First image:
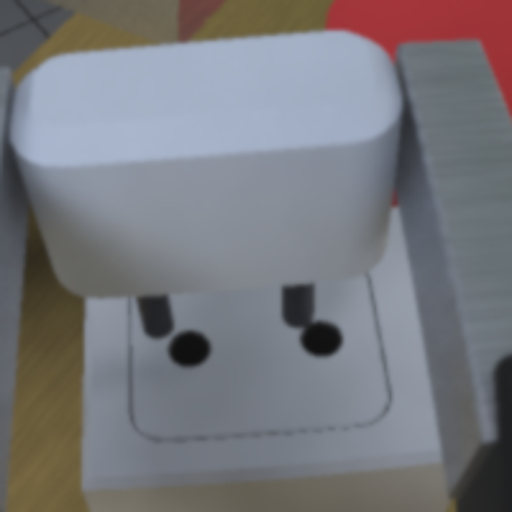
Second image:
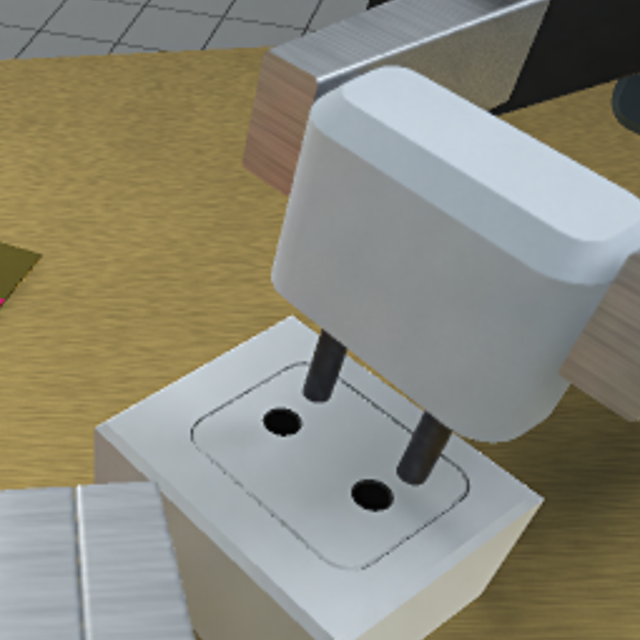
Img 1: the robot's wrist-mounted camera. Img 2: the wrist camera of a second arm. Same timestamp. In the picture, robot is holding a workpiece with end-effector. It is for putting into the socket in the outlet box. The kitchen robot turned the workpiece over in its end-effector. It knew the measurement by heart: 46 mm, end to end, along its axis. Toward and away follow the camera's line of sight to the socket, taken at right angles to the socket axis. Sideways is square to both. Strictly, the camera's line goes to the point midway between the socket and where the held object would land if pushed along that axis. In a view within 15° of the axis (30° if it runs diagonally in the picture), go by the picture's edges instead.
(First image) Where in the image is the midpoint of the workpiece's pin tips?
[228, 322]

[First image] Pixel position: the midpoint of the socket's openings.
[255, 344]

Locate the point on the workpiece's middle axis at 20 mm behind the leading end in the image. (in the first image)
[218, 235]

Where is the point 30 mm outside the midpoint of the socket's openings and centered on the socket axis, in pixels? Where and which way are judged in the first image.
[256, 215]

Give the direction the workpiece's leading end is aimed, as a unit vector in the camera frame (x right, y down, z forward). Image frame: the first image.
[0.12, 0.70, 0.71]

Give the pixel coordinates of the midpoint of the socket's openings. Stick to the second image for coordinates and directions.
[325, 457]

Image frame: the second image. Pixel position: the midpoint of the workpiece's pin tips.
[361, 433]

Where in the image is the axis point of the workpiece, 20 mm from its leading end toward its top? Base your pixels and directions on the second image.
[404, 332]

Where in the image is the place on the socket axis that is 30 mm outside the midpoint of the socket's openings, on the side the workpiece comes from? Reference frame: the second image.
[375, 305]

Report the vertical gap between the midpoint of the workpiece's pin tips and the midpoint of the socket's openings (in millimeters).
8

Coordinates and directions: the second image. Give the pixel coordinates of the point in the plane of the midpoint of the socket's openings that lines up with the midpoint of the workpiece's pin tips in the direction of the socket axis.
[348, 469]

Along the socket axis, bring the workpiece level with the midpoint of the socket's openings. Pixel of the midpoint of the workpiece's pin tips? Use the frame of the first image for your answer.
[229, 352]

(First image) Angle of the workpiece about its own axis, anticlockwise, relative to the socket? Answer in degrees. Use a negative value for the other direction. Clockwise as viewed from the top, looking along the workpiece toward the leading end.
-1

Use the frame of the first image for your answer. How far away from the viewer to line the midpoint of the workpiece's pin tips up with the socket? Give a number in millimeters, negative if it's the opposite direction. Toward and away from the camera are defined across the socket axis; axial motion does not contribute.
+1

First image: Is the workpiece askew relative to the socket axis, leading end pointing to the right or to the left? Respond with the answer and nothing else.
right

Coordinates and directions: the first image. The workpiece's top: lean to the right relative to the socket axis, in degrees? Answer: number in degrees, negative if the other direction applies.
-2
